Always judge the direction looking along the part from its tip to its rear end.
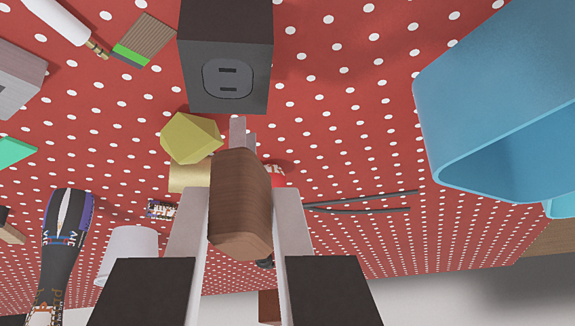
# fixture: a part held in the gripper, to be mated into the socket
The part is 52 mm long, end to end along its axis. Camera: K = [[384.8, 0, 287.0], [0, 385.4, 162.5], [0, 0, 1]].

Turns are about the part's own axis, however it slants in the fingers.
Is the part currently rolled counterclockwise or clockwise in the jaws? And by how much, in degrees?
Clockwise, 20.5°
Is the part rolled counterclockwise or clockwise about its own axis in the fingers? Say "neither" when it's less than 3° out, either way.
Clockwise
